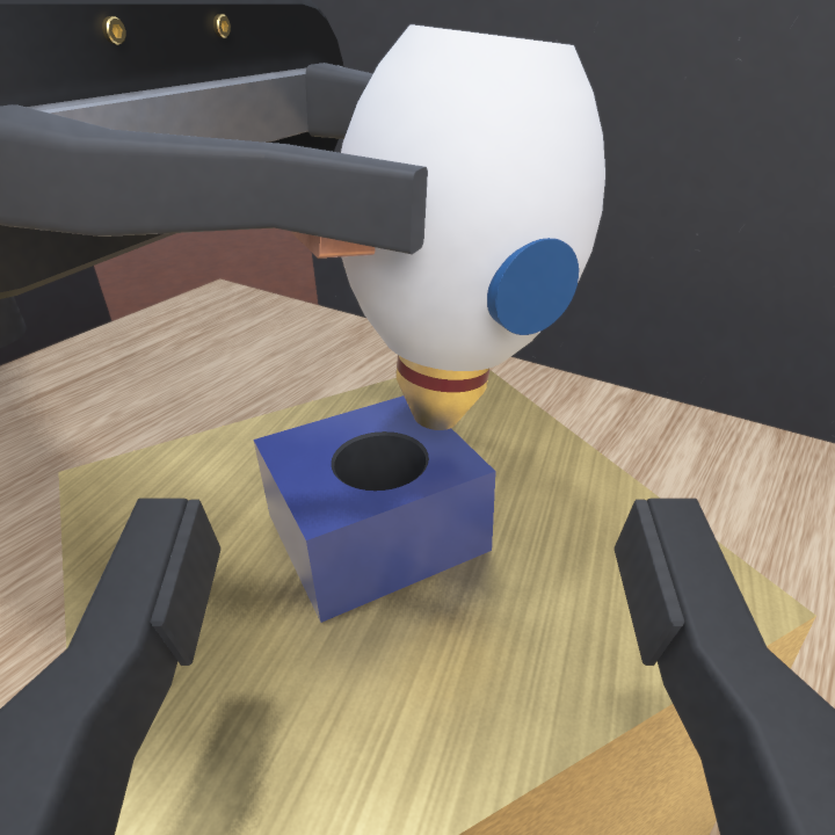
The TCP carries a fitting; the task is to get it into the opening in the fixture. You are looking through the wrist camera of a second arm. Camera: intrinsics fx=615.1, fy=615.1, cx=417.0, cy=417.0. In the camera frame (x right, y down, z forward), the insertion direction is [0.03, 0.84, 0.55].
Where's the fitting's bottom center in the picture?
(435, 418)
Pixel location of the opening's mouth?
(380, 459)
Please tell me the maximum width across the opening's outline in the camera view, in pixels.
92
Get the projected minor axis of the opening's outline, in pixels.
55
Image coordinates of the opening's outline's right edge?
(425, 457)
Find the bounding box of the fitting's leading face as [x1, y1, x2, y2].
[414, 406, 456, 430]
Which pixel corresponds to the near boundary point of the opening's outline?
(379, 488)
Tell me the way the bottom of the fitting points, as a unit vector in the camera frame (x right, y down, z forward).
[-0.11, 0.84, 0.53]
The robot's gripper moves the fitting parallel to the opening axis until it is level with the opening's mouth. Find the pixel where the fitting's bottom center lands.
(436, 444)
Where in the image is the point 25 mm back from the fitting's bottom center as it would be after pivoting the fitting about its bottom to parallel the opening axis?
(434, 333)
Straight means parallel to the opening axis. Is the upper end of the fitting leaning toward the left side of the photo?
No
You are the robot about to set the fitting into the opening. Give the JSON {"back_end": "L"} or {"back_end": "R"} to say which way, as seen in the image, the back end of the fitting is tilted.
{"back_end": "R"}
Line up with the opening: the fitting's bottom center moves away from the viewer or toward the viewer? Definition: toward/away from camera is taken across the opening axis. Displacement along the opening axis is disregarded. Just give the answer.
Toward
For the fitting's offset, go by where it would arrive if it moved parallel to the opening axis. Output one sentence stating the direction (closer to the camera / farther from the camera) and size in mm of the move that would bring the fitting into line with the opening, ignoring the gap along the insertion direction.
Move it 5.5 mm closer to the camera.
